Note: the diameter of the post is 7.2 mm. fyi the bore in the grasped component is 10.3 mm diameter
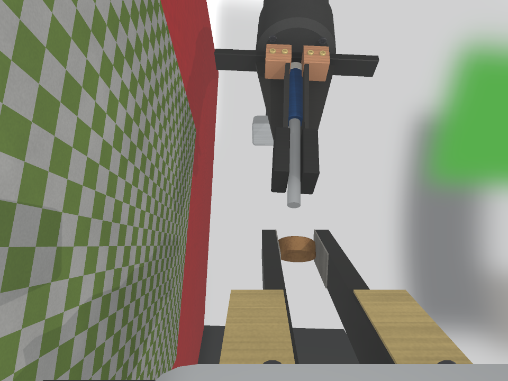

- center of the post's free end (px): (293, 205)
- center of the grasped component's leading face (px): (296, 242)
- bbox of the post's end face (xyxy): [287, 202, 300, 208]
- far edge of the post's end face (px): (293, 208)
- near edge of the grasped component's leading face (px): (296, 235)
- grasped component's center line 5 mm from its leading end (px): (296, 252)
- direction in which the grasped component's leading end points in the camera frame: [0.07, -0.87, 0.49]
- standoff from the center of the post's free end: 0.020 m
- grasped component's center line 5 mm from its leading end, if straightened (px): (296, 252)
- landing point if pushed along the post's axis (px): (296, 207)

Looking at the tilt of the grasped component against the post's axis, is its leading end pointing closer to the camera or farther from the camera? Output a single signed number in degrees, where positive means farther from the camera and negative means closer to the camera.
0.0

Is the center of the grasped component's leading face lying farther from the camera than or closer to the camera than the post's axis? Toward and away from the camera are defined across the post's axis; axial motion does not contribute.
farther

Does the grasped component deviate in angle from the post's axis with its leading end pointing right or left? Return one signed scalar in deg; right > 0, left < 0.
0.0
